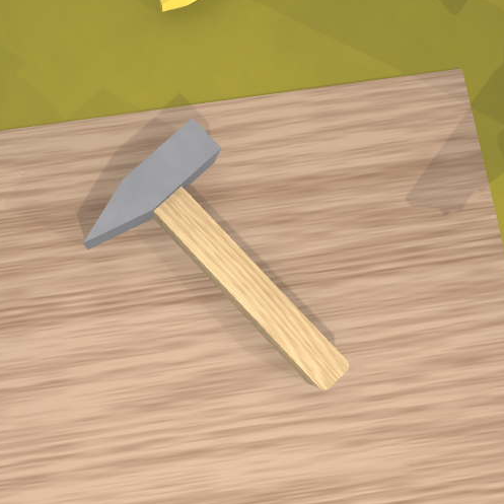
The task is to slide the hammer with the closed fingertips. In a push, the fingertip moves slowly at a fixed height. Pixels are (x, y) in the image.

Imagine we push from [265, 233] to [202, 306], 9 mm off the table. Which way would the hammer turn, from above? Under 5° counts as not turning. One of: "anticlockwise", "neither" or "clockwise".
clockwise
